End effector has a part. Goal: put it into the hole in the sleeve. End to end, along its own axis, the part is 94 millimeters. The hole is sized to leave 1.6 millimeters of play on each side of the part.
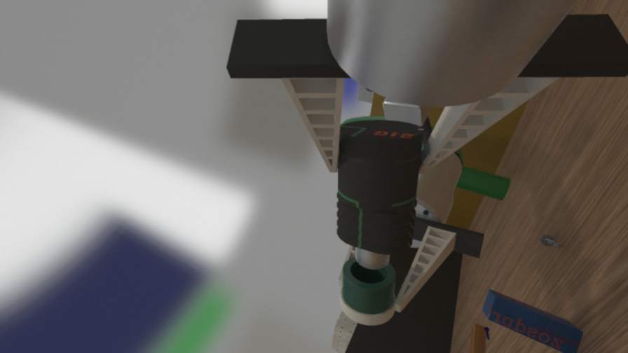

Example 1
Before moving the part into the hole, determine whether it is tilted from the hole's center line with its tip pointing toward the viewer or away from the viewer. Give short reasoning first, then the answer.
Tip at [372, 258]
50 mm back along its center line: [375, 195]
If it were straight, that would be at [375, 194]
The difference has a component of 1.2 px toward the viewer
At about 0.63 px/mm, that's 1.2 / 0.63 = 1.9 mm
Its back end leans asin(1.9 / 50) = 2° that way, so its tip points away from the viewer
Answer: away
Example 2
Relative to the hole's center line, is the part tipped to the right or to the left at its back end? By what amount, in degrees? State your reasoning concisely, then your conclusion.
Tip at [372, 258]
50 mm back along its center line: [375, 195]
If it were straight, that would be at [375, 194]
The difference has a component of 0.1 px to the left
At about 1.59 px/mm, that's 0.1 / 1.59 = 0.1 mm
Its back end leans asin(0.1 / 50) = 0° that way
Answer: 0°
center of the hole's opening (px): [368, 270]
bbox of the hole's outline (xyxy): [350, 259, 387, 283]
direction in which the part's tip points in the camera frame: [0.04, 0.93, 0.38]
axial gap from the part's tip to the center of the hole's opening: 11.6 mm
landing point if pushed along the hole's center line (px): [371, 272]
